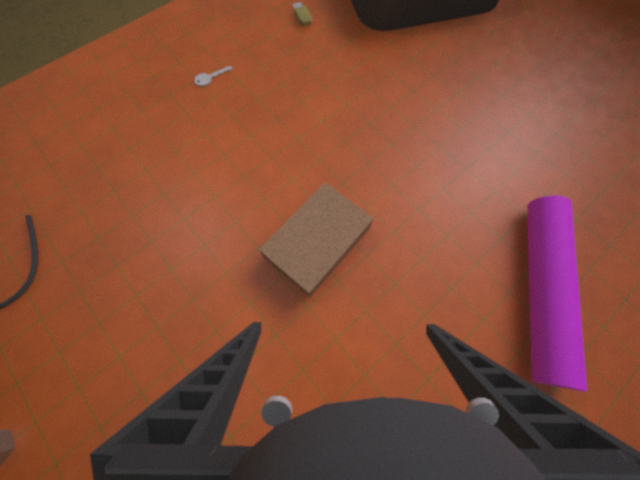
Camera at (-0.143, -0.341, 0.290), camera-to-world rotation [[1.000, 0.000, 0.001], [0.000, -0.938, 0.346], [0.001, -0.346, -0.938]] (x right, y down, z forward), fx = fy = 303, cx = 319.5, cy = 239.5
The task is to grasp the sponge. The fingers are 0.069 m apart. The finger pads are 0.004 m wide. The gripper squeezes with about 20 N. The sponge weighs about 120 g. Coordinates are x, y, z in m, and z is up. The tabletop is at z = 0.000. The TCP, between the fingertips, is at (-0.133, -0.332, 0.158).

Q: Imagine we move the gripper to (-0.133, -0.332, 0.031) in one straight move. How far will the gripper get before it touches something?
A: All the way

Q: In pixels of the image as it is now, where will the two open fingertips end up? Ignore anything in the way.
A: (289, 339) and (374, 339)

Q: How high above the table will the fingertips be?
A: 0.031 m

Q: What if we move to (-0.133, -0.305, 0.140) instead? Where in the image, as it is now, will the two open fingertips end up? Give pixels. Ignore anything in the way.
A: (271, 273) and (408, 275)

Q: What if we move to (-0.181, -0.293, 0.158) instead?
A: (162, 240) and (311, 241)

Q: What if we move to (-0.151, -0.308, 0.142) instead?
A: (232, 280) and (372, 281)
